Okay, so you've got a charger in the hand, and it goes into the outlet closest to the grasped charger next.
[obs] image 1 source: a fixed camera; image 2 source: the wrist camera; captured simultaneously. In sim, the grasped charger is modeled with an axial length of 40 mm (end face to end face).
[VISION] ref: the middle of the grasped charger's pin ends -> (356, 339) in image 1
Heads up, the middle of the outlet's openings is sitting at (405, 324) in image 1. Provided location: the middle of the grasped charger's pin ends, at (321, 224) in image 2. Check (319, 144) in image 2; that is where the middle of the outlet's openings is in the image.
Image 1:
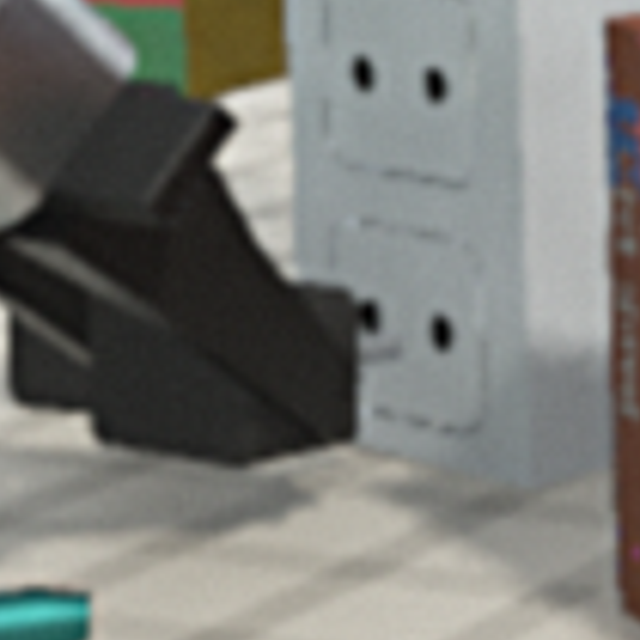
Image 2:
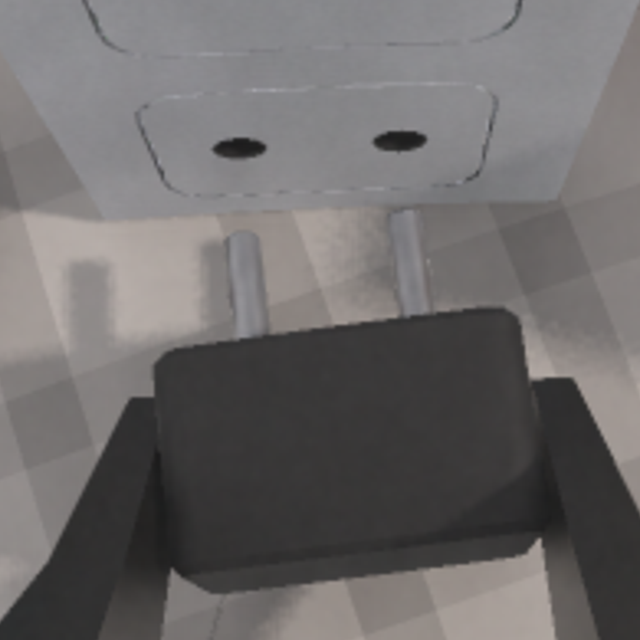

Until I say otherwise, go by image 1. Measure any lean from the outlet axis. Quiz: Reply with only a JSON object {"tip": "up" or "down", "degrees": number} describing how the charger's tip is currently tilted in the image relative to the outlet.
{"tip": "down", "degrees": 1.7}
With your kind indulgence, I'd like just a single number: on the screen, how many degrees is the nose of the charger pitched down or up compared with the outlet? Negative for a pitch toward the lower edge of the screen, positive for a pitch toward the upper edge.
-1.7°
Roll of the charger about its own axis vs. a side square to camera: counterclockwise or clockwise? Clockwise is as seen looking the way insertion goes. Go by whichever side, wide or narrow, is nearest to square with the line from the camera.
Clockwise
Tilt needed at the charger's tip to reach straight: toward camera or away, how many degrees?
Toward, 5.6°
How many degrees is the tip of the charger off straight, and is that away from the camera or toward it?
5.6°, away from the camera
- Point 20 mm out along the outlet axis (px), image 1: (307, 348)
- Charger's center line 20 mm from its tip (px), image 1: (262, 358)
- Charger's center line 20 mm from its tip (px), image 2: (343, 388)
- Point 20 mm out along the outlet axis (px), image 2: (326, 305)
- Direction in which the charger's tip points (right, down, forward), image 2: [-0.11, -0.98, 0.17]
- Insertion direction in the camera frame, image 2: [-0.03, -0.99, 0.11]
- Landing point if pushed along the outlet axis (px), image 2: (318, 146)
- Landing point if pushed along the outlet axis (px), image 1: (404, 327)
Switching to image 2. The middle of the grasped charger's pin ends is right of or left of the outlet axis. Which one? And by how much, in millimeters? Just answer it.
0.1 mm left
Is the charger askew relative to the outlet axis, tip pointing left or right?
Left
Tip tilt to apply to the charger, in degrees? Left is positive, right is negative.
-4.8°
